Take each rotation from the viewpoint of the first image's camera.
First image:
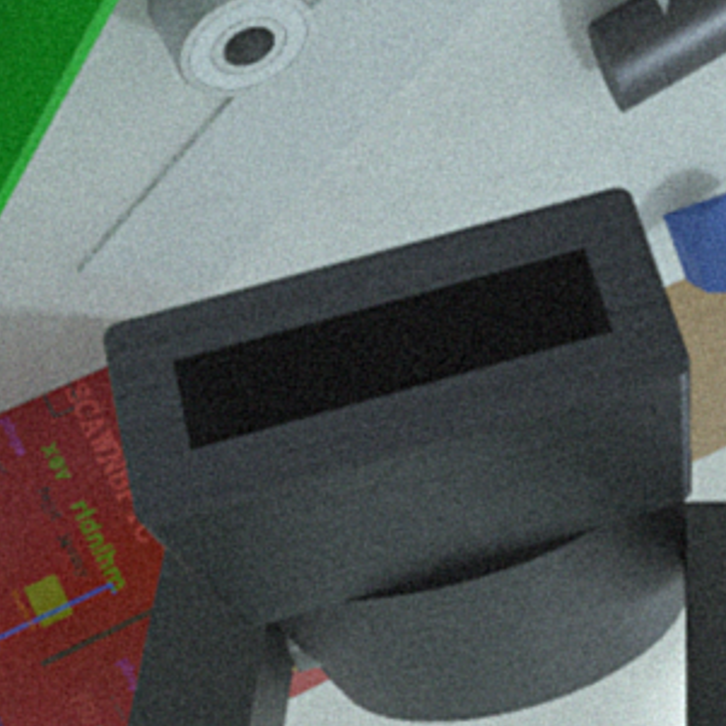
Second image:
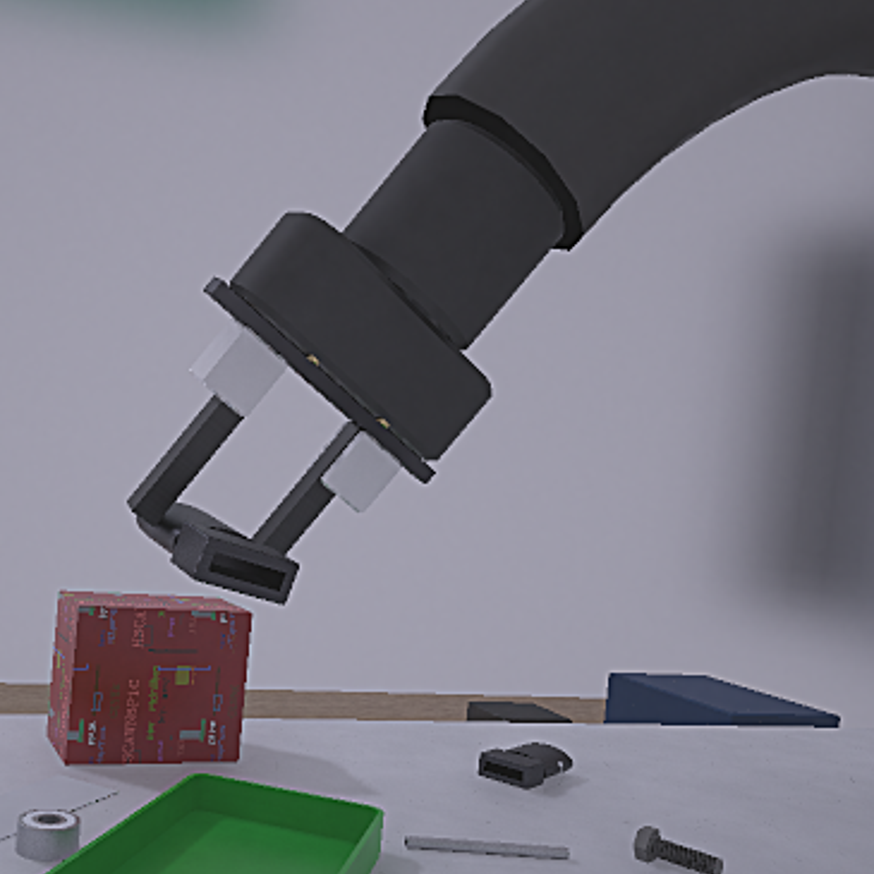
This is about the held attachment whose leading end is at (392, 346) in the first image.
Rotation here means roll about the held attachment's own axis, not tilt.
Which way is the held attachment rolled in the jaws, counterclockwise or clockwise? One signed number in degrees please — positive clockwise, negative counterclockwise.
-17
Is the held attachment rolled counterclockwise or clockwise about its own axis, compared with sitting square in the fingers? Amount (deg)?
17° counterclockwise
